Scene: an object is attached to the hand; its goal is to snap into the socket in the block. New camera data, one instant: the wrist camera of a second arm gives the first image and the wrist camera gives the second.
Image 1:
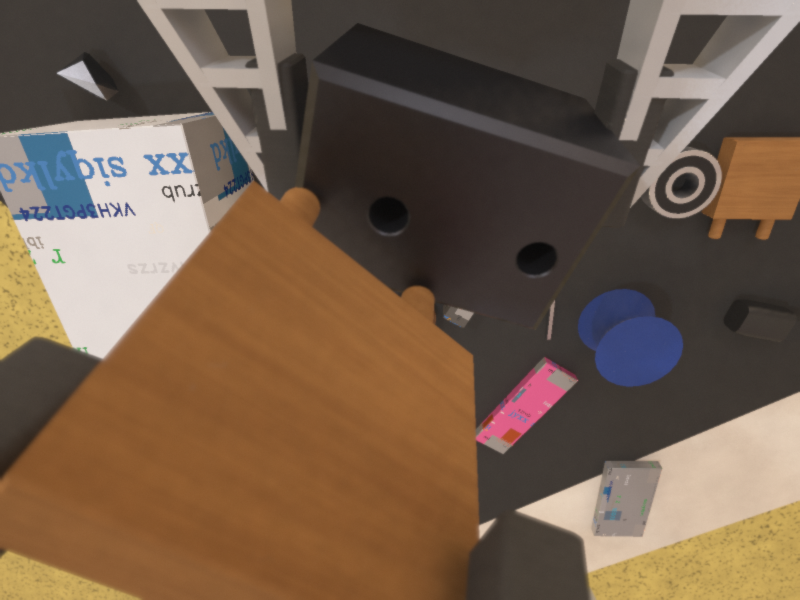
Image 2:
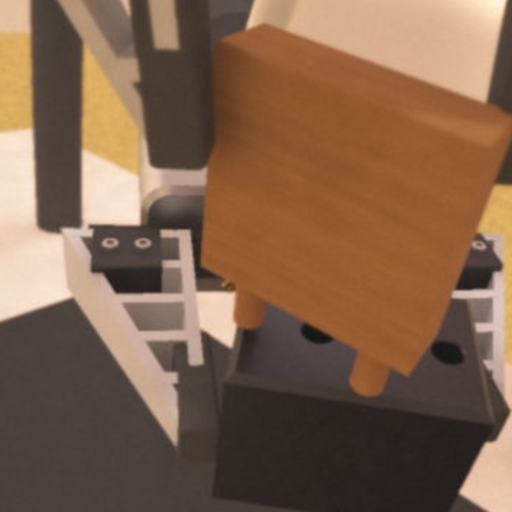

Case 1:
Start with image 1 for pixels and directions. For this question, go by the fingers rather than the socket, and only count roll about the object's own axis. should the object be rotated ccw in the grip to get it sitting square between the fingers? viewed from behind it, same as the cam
yes

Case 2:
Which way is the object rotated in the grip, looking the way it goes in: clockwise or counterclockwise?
clockwise

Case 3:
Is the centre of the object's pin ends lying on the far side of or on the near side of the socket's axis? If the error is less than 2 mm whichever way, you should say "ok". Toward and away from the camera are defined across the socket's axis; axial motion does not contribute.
Far side

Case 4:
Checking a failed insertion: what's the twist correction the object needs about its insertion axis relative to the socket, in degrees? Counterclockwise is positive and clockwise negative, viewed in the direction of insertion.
28°

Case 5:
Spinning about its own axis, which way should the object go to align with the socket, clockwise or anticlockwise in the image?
It should go anticlockwise.
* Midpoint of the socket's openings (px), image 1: (463, 238)
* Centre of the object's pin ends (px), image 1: (363, 253)
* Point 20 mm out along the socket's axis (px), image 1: (465, 314)
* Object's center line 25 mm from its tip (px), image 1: (333, 355)
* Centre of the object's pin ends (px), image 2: (304, 351)
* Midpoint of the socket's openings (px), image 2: (383, 341)
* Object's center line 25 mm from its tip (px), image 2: (327, 246)
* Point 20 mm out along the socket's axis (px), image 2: (408, 263)
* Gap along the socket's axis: 1.2 mm
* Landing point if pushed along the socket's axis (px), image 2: (303, 356)
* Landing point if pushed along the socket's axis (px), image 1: (364, 249)
